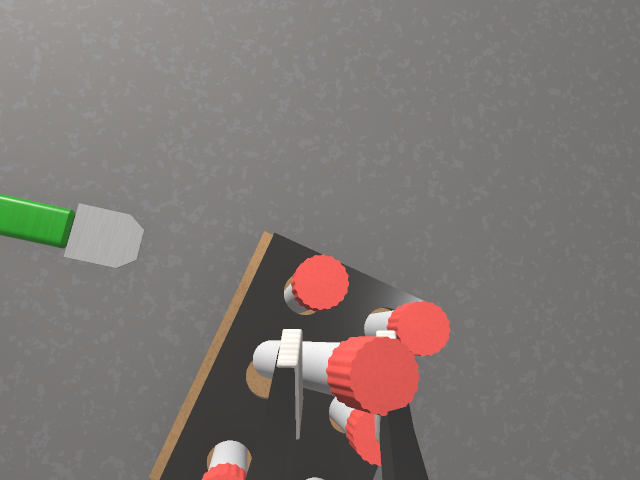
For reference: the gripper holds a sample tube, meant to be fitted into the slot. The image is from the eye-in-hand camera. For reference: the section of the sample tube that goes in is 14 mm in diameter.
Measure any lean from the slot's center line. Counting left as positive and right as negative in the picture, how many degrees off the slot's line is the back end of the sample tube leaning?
-13°
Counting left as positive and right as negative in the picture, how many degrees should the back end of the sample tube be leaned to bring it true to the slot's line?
13°
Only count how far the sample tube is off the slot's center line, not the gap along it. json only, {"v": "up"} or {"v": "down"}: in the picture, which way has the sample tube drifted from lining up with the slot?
{"v": "up"}
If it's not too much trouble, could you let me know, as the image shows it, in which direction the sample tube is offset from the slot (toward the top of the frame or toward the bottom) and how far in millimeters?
Toward the top of the frame, 7.0 mm
